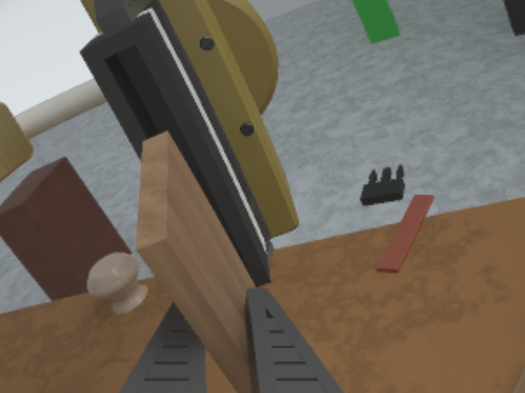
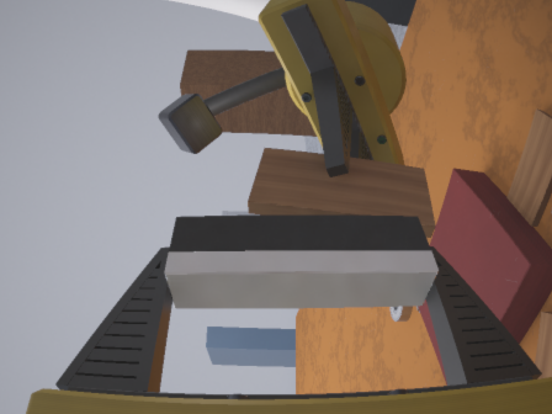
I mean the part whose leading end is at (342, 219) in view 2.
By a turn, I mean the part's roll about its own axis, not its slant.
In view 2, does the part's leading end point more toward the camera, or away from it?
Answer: Toward

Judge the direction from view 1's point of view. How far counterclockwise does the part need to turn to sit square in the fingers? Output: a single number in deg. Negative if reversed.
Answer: -26.5

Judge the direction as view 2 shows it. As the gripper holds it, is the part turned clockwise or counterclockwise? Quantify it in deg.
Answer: Clockwise, 26.5°
